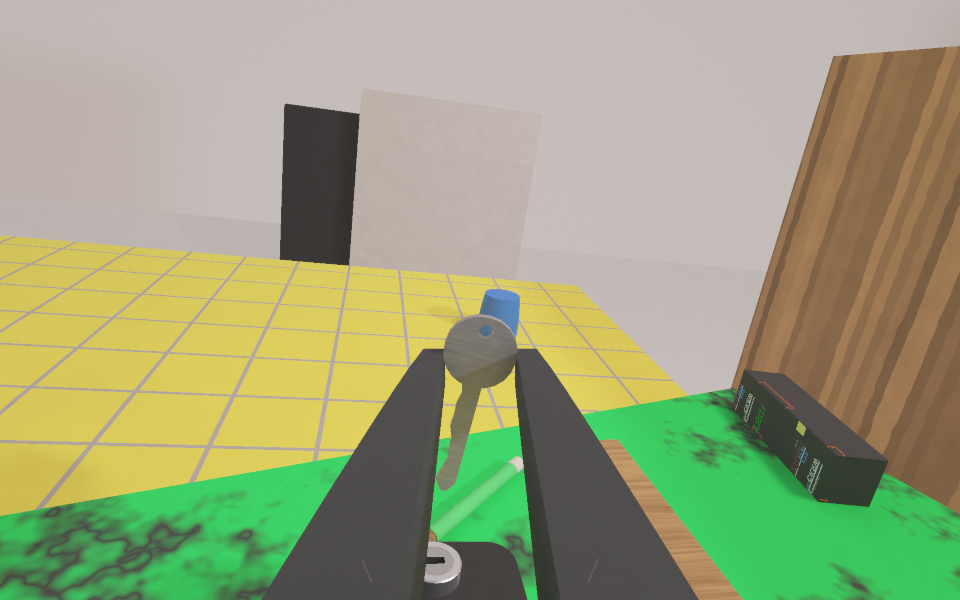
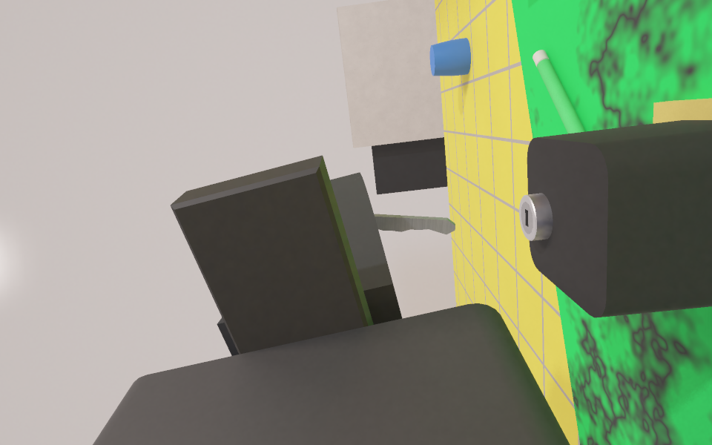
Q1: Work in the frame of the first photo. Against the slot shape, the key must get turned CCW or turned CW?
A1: CCW
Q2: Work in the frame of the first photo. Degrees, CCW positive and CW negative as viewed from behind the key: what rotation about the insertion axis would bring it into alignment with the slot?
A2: 9.3°
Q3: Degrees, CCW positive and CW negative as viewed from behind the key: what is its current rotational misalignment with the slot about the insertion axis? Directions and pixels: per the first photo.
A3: -9.3°
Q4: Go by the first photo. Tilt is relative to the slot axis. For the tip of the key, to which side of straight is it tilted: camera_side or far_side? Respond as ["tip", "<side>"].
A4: ["tip", "camera_side"]
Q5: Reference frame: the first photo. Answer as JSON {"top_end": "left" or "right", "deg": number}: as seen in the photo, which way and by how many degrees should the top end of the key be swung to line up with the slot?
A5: {"top_end": "left", "deg": 6.7}
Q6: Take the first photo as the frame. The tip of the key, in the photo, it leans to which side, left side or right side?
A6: left
